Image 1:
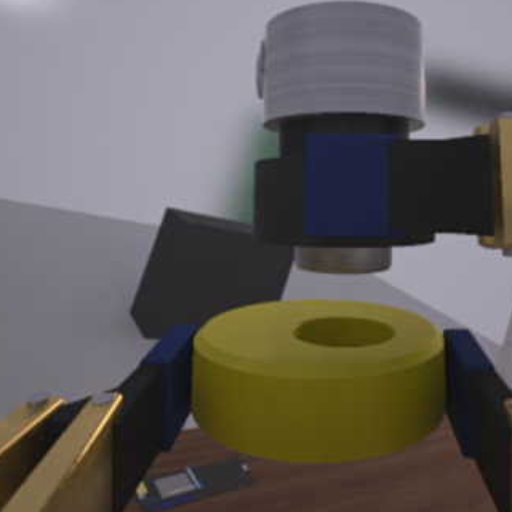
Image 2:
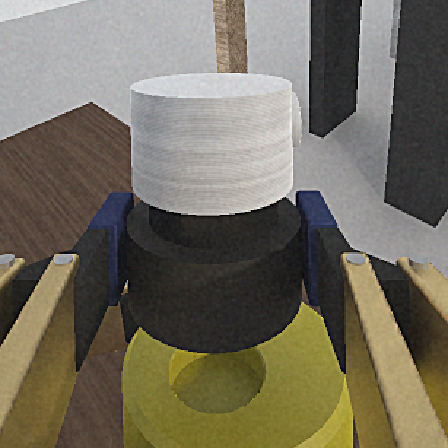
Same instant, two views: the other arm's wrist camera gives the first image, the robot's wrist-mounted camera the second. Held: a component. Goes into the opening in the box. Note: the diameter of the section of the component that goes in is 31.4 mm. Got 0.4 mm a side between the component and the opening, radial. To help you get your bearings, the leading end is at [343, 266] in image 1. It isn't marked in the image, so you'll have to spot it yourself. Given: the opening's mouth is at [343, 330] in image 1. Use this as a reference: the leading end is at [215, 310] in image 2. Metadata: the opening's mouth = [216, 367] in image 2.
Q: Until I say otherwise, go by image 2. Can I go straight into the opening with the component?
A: Yes. It's lined up and straight, so push it straight in.
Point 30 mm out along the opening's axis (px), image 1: [343, 233]
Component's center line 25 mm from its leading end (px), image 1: [343, 188]
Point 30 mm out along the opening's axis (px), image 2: [214, 280]
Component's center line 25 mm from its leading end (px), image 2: [214, 237]
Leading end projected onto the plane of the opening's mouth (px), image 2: [216, 367]
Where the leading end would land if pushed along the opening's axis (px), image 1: [343, 330]
